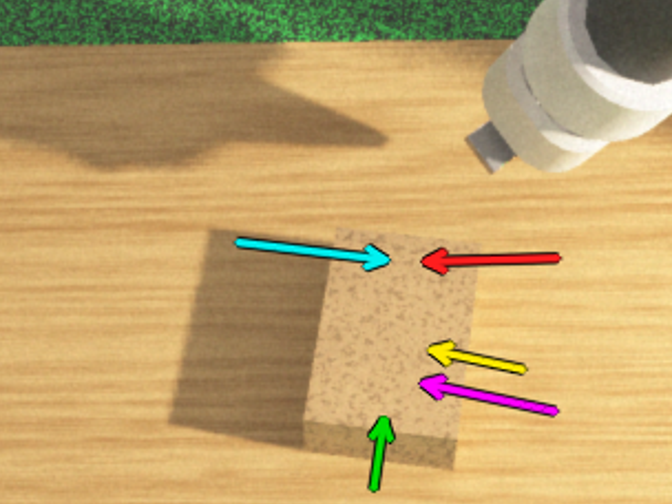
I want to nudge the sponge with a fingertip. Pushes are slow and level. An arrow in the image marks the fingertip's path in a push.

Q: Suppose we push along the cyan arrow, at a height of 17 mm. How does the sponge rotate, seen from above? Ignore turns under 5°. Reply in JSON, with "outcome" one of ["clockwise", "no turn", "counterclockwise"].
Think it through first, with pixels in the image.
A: The push goes from (238, 242) to (385, 259).
In the image, it goes mostly right.
The center of mass is at (394, 346).
The push's line passes above the center of mass.
Pushing right, above the center of mass, turns it clockwise.
Answer: {"outcome": "clockwise"}
